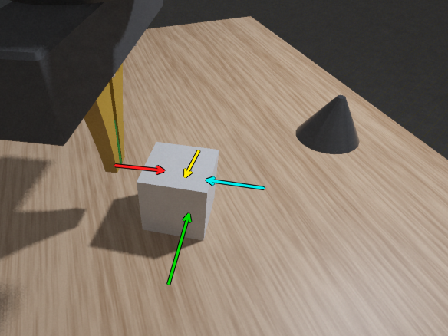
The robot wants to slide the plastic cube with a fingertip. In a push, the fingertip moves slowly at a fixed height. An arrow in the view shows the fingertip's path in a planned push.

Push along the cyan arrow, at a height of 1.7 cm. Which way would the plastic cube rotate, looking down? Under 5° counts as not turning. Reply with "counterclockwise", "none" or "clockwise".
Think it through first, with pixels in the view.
The push goes from (263, 188) to (207, 180).
In the view, it goes mostly left.
The center of mass is at (179, 190).
The push's line passes above the center of mass.
Pushing left, above the center of mass, turns it counterclockwise.
Answer: counterclockwise
